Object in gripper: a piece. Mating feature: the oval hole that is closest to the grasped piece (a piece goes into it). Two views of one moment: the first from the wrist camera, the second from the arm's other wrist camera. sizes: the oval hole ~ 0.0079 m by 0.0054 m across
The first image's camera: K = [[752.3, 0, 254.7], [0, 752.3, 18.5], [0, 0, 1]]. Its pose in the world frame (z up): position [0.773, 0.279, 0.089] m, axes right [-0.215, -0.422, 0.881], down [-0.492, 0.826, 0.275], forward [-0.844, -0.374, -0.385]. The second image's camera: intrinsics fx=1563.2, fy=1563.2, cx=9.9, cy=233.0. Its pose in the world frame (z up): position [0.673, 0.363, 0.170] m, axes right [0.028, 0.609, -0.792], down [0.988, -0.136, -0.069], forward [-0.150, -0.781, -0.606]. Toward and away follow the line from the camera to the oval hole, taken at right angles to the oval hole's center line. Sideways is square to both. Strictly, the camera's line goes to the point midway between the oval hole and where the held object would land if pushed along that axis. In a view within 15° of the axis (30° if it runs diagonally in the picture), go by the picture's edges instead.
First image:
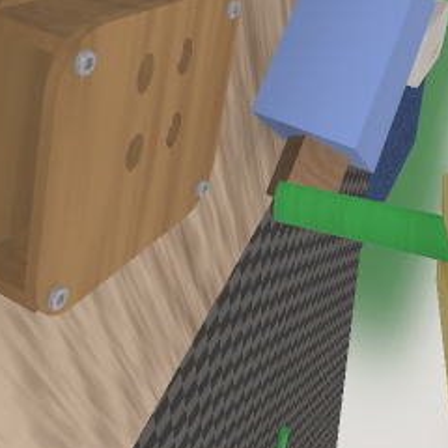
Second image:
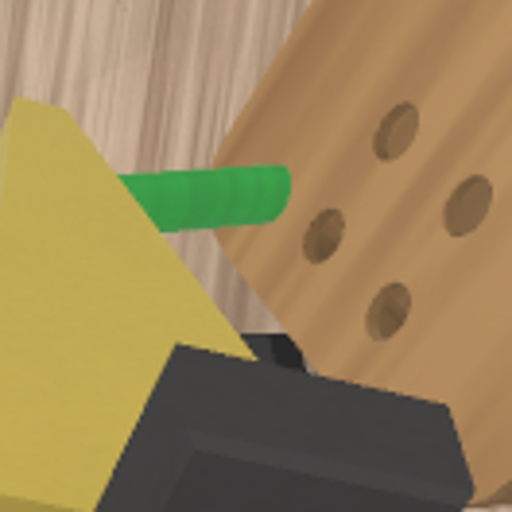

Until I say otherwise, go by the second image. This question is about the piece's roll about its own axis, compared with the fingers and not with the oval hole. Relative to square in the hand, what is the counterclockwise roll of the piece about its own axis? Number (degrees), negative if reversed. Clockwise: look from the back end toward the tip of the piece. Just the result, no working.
-4

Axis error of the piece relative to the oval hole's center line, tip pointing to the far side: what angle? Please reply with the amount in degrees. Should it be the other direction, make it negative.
-6

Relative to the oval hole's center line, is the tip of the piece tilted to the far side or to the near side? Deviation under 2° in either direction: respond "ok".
near side

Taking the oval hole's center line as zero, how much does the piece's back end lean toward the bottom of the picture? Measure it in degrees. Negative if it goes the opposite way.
+9

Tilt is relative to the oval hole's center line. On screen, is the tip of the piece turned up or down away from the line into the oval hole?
up

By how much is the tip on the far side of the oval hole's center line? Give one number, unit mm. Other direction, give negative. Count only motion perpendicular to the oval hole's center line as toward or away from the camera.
+1.5

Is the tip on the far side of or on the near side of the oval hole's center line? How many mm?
far side, 1.5 mm

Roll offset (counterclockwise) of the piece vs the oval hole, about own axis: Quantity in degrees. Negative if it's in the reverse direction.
-4

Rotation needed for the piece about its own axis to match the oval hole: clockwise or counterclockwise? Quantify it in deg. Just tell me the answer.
counterclockwise, 4°
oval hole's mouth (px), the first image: (135, 152)
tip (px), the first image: (279, 201)
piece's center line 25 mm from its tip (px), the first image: (421, 233)
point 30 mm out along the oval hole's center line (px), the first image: (275, 211)
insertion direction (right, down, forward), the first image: [-0.88, -0.28, 0.39]
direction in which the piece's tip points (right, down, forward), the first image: [-0.89, -0.10, 0.44]
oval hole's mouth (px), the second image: (466, 206)
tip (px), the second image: (272, 194)
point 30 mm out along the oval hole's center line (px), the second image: (286, 182)
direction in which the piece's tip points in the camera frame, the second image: [0.86, -0.07, 0.51]
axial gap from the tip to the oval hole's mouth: 30.1 mm
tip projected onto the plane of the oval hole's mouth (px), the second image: (453, 216)
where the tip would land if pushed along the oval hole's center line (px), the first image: (138, 142)

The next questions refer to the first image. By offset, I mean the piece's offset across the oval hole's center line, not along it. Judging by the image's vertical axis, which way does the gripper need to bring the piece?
Down

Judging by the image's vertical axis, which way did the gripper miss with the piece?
Up
